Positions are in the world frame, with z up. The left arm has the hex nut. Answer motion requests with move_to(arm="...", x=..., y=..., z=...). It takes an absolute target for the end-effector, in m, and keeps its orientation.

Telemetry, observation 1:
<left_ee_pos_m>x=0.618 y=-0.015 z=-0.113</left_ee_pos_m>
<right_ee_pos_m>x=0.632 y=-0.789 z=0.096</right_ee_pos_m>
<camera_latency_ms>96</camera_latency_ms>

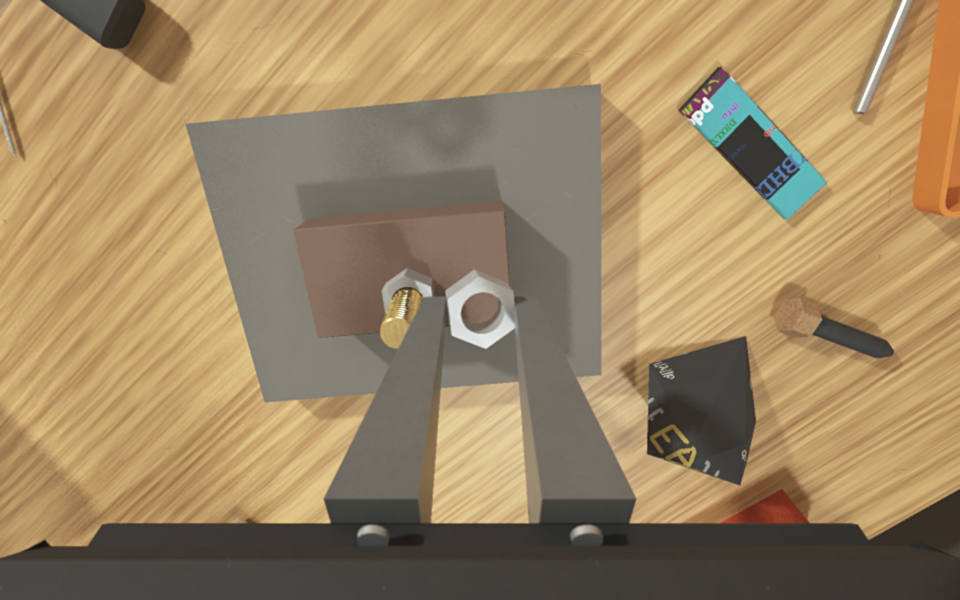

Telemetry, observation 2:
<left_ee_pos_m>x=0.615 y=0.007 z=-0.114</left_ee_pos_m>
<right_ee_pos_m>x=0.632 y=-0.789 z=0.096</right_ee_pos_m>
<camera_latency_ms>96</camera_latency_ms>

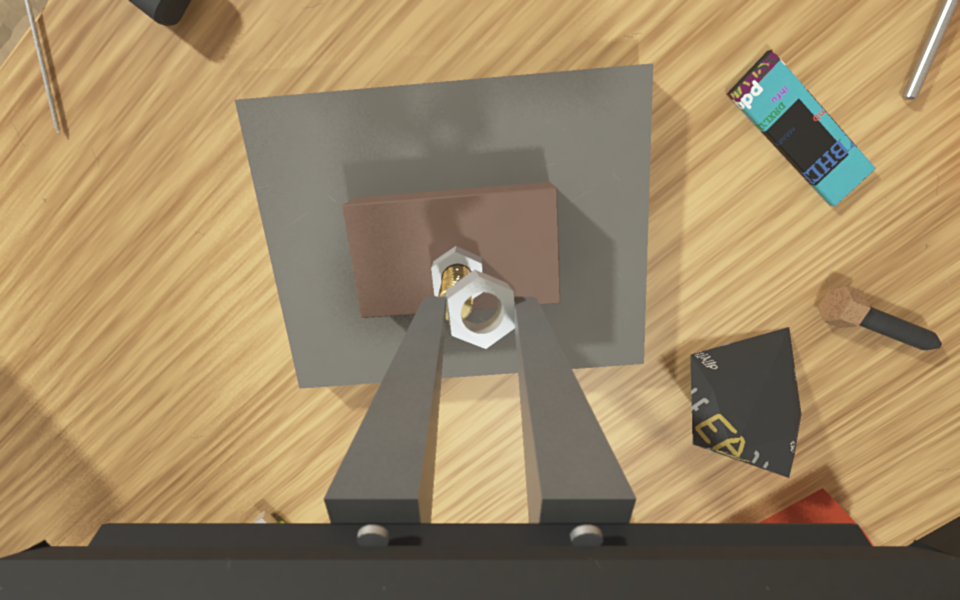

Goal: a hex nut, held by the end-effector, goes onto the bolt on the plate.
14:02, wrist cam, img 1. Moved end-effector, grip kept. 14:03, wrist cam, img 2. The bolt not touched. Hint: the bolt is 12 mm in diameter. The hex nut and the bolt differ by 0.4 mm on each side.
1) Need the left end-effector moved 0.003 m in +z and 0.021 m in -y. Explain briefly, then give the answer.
Now at x=0.615 y=0.007 z=-0.114
Move by x=0.000 y=-0.021 z=0.003
x: 0.615 + 0.000 = 0.615
y: 0.007 - 0.021 = -0.014
z: -0.114 + 0.003 = -0.111
Final answer: move_to(arm="left", x=0.615, y=-0.014, z=-0.111)
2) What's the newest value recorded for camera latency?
96 ms
